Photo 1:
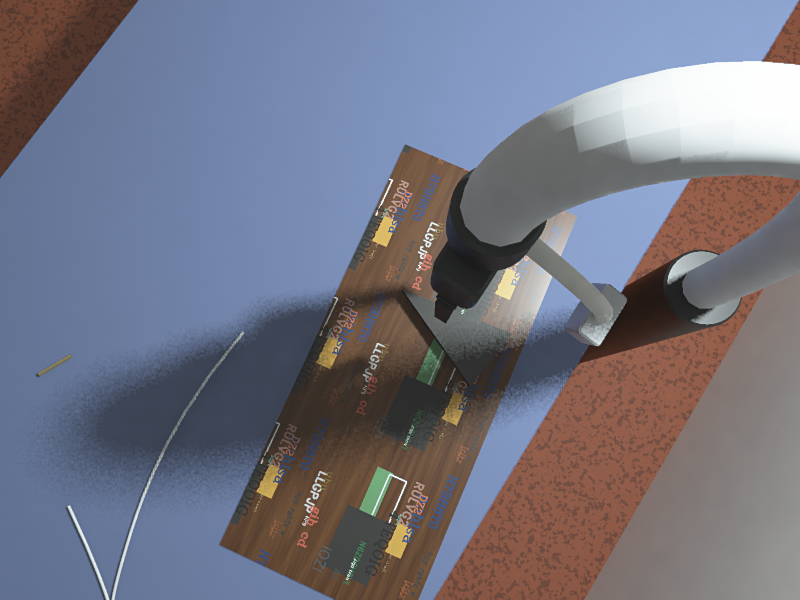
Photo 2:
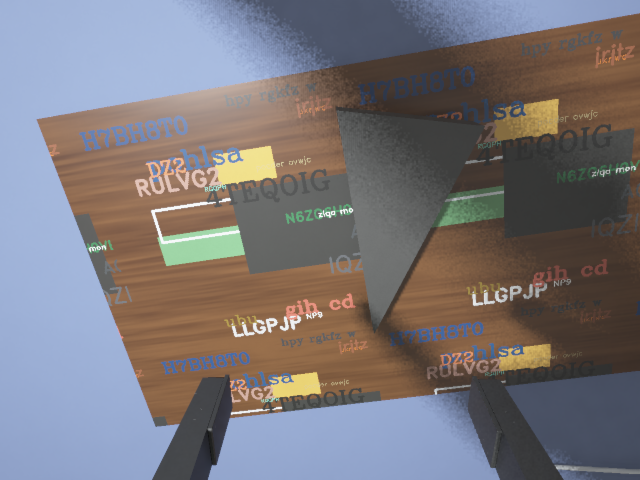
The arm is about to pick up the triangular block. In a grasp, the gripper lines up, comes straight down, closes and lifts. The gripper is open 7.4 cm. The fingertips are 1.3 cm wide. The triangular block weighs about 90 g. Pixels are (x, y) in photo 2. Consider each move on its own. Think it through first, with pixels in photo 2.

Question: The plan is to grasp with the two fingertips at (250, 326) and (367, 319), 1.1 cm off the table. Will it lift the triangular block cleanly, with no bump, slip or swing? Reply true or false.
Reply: Way in: a finger hits the triangular block at (371, 319).
Answer: false

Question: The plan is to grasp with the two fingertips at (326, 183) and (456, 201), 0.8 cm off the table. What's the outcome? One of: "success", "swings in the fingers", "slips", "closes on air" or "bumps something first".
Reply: Way in: clear.
The fingers overlap it by 1.2 cm from their tips.
Width at the pads: 5.3 cm
Once gripped, the pads press on it about 15° from head-on.
Weight: about 90 g
Center of mass: (394, 194), 0.0 cm horizontally from the middle of where it's gripped
The pads can hold that.
Answer: success

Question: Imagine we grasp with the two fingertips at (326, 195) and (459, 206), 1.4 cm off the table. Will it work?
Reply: Way in: clear.
The fingers overlap it by 0.7 cm from their tips.
Width at the pads: 5.1 cm
Once gripped, the pads press on it about 15° from head-on.
Weight: about 90 g
Center of mass: (394, 194), 0.3 cm horizontally from the middle of where it's gripped
The pads can hold that.
Answer: Yes

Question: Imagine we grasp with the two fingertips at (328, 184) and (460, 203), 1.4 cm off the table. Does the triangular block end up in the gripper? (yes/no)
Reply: Way in: clear.
The fingers overlap it by 0.7 cm from their tips.
Width at the pads: 5.4 cm
Once gripped, the pads press on it about 15° from head-on.
Weight: about 90 g
Center of mass: (394, 194), 0.1 cm horizontally from the middle of where it's gripped
The pads can hold that.
Answer: yes

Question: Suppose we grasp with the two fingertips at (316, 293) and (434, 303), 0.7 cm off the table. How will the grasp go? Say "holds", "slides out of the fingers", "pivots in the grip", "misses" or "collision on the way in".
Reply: Way in: clear.
The fingers overlap it by 1.4 cm from their tips.
Width at the pads: 1.3 cm
Once gripped, the pads press on it about 15° from head-on.
Weight: about 90 g
Center of mass: (394, 194), 6.8 cm horizontally from the middle of where it's gripped
The pads can hold that.
Answer: holds
